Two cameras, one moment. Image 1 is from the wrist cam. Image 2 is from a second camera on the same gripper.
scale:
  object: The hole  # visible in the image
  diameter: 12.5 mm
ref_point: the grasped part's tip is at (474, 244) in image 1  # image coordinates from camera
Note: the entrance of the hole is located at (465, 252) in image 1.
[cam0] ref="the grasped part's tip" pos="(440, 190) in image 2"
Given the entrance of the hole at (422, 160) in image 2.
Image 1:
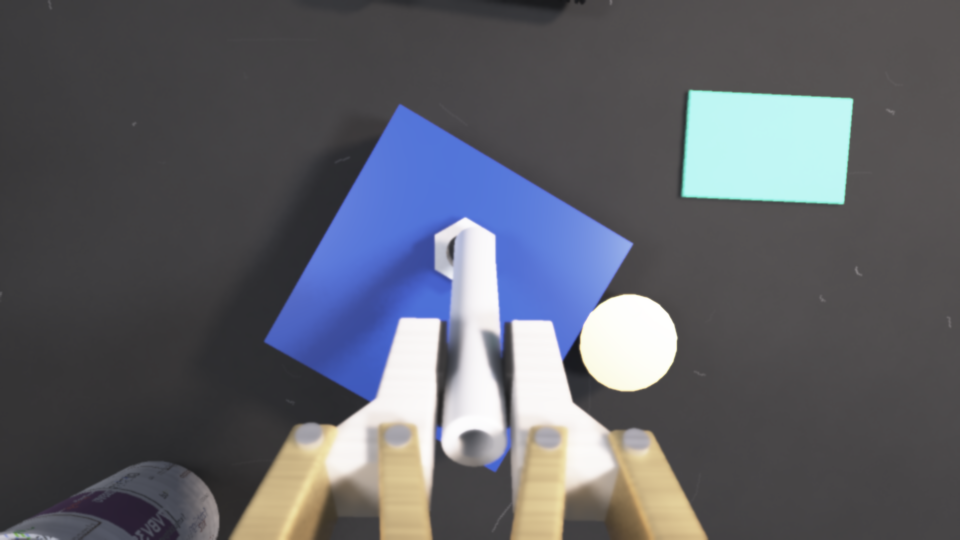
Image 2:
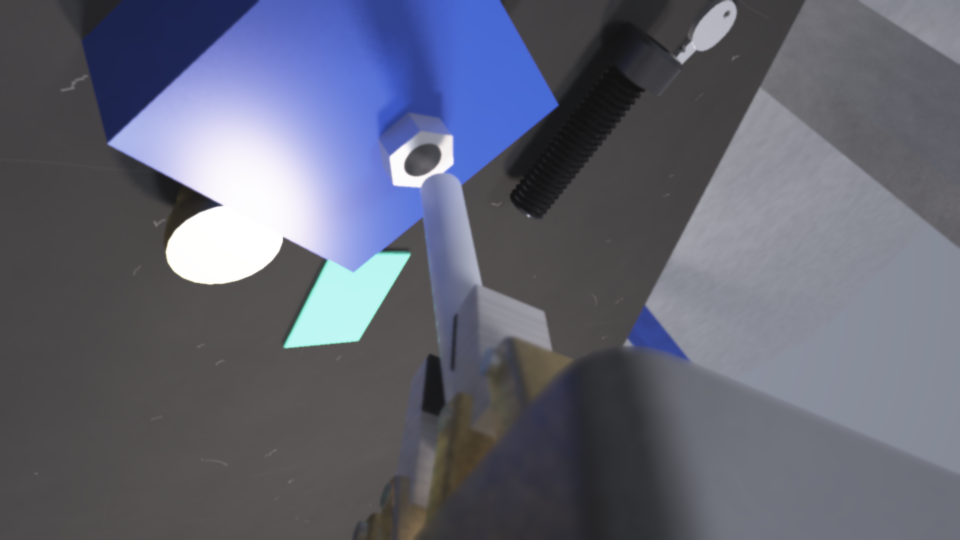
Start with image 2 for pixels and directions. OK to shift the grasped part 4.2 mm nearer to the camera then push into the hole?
Not yet. Tilt the grasped part's rear end 14° to the right and 18° further from the camera, pivoting on its tip. Then make that move, and push it straight in.
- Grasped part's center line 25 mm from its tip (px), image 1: (474, 282)
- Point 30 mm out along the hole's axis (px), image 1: (464, 257)
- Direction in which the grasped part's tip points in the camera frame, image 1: [-0.01, -0.46, 0.89]
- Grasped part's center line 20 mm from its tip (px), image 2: (447, 232)
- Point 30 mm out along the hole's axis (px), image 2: (469, 230)
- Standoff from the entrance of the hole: 9.6 mm
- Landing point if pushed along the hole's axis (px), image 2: (427, 169)
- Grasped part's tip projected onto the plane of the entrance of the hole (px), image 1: (474, 243)
